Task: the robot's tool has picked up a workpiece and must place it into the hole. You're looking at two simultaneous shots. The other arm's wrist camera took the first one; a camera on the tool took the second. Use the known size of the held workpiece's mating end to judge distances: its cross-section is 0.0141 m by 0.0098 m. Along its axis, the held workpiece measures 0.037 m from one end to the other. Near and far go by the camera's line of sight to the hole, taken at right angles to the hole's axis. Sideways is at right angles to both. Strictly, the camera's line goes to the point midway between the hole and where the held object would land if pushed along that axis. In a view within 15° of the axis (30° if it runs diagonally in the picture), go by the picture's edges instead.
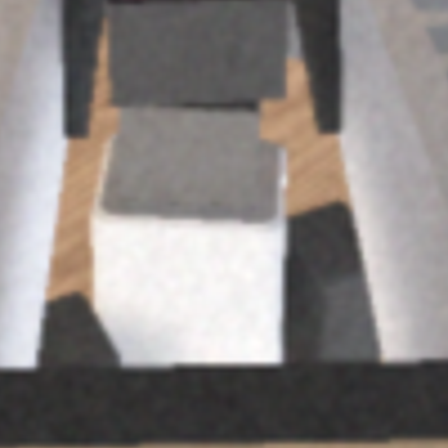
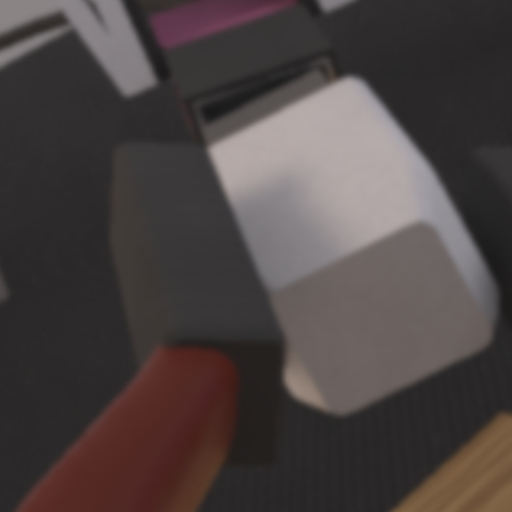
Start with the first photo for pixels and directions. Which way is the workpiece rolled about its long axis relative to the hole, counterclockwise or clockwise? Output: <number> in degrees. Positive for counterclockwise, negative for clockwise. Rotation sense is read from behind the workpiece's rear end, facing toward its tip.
9
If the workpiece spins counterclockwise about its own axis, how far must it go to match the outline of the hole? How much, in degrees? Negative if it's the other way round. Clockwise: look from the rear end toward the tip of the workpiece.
-9
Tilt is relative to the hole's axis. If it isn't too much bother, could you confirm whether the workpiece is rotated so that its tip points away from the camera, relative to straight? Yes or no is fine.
Yes
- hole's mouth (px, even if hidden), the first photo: (193, 60)
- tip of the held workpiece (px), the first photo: (192, 82)
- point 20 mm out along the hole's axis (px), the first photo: (191, 208)
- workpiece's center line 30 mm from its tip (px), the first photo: (190, 319)
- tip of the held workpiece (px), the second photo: (281, 136)
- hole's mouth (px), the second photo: (275, 125)
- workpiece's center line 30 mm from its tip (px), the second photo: (357, 274)
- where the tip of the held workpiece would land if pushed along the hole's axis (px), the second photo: (275, 124)
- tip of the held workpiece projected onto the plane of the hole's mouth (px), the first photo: (193, 61)
